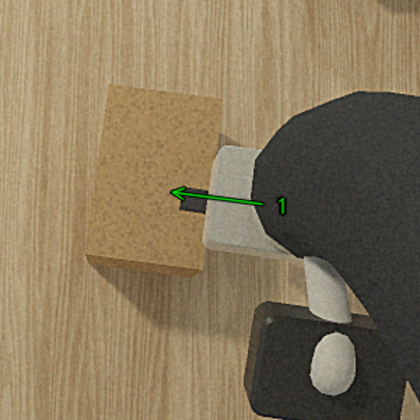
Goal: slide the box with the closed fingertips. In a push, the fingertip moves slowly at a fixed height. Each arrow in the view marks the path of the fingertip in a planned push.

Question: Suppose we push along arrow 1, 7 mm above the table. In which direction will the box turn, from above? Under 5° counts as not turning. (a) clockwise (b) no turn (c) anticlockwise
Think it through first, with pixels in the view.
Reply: The push goes from (262, 204) to (172, 192).
In the view, it goes mostly left.
The center of mass is at (152, 185). Projected to the push's height, it's at (150, 191).
The push's line passes through the center of mass.
Pushing left, through the center of mass, slides it with almost no turn.
Answer: b
